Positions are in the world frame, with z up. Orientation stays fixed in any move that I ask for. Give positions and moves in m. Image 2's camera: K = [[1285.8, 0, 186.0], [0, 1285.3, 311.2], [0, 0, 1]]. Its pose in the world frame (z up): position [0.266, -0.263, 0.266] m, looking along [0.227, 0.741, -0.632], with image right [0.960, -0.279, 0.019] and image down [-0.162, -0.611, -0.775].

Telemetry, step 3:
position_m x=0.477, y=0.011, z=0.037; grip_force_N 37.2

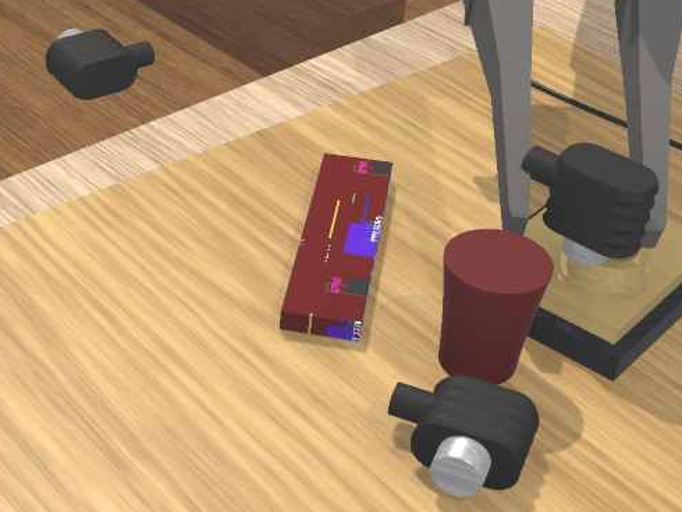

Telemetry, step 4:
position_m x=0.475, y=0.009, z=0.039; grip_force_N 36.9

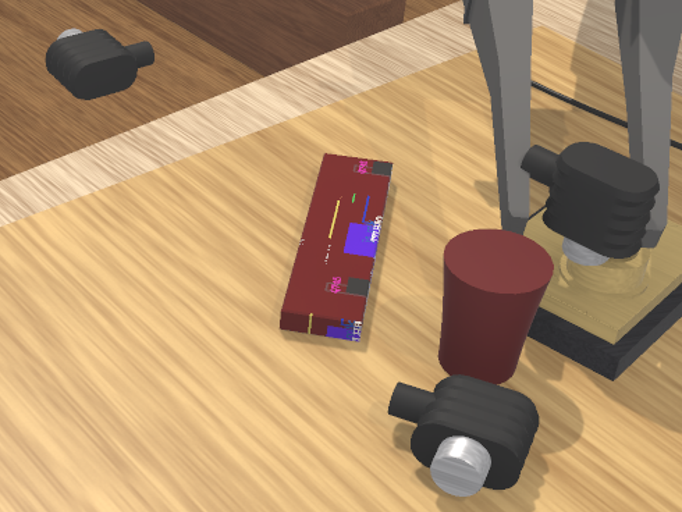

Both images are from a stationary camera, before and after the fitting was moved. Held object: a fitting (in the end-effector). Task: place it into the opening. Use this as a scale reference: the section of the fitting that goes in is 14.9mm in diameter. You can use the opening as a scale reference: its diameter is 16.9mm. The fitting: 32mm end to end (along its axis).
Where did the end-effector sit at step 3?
x=0.477, y=0.011, z=0.037
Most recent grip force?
36.9 N
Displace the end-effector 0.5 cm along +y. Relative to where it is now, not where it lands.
x=0.000, y=0.005, z=0.000
